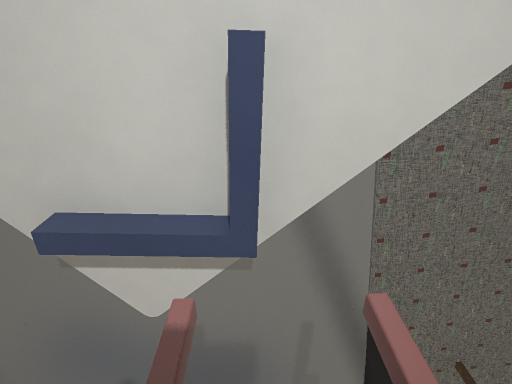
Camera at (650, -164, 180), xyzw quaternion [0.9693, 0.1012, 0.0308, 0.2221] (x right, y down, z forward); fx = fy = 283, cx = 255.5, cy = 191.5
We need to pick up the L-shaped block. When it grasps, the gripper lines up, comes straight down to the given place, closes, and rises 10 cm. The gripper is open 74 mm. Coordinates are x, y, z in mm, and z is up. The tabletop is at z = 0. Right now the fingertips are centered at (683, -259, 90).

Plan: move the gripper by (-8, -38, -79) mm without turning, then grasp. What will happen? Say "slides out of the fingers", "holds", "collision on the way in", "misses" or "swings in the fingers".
misses
